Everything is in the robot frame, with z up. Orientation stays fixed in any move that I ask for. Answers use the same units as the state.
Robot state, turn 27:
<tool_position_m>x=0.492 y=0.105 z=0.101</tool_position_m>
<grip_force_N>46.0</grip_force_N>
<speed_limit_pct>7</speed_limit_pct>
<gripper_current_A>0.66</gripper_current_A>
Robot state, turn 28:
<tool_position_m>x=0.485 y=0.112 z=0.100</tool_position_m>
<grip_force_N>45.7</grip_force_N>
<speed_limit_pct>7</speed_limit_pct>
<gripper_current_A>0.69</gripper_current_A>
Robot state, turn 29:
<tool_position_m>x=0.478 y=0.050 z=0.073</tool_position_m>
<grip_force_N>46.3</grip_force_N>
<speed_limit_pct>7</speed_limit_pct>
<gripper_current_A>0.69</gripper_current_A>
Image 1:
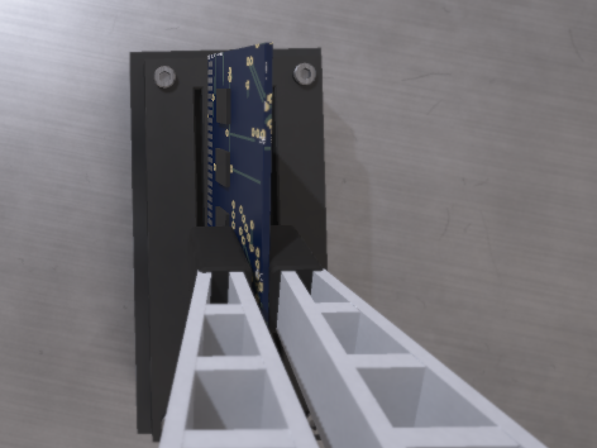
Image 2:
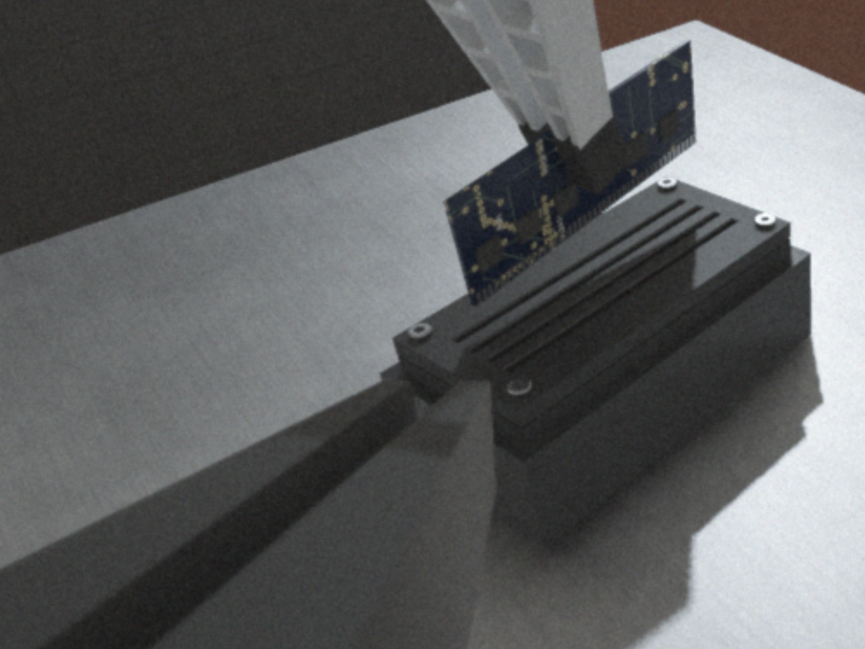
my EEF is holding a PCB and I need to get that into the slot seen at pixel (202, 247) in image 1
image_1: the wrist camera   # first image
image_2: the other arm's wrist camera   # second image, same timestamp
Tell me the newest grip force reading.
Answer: 46.3 N

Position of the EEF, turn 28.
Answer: x=0.485 y=0.112 z=0.100

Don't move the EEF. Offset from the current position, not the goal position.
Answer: x=0.000 y=0.000 z=0.000
